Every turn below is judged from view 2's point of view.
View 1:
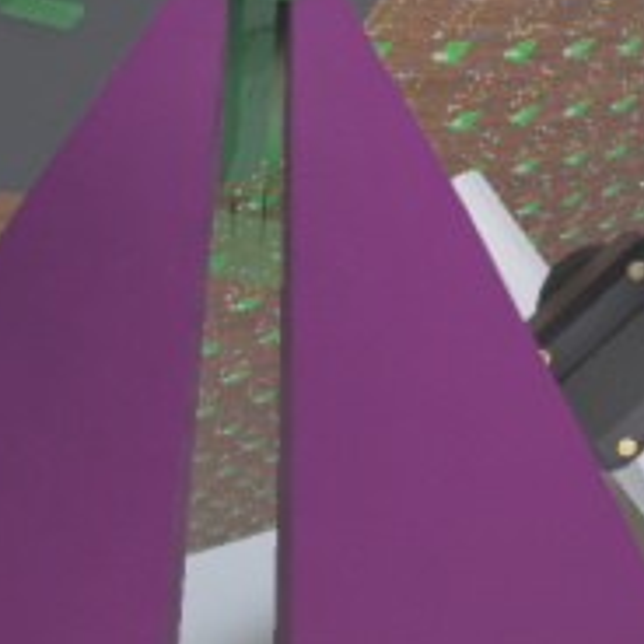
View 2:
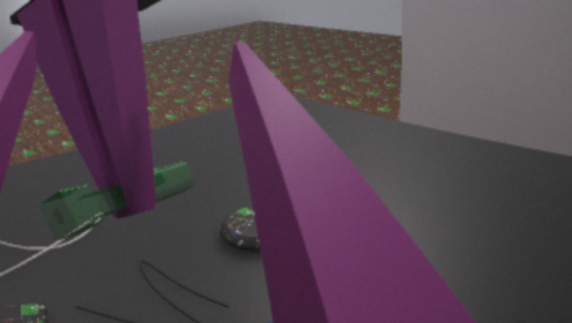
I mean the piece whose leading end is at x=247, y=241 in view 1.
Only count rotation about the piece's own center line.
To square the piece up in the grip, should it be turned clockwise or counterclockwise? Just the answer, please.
clockwise

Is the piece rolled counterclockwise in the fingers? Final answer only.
yes
